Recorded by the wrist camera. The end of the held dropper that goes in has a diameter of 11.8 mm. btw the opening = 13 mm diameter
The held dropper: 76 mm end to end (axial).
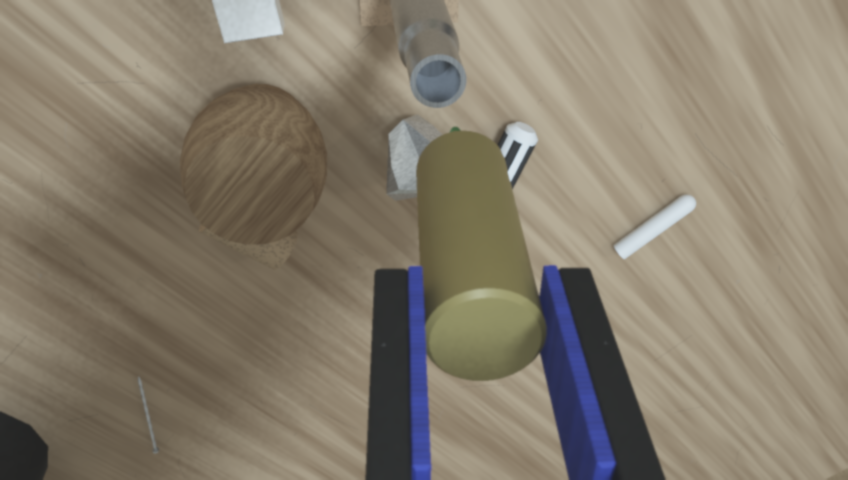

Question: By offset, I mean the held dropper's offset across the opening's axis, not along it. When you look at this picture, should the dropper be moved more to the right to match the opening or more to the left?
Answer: left
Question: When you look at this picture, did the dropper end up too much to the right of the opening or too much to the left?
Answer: right
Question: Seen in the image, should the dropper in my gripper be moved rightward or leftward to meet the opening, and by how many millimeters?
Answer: Leftward, 0.8 mm
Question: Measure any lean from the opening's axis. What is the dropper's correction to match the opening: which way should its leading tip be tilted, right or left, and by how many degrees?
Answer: Left, 3 degrees
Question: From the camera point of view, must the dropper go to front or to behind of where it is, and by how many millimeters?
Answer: To behind, 1.9 mm
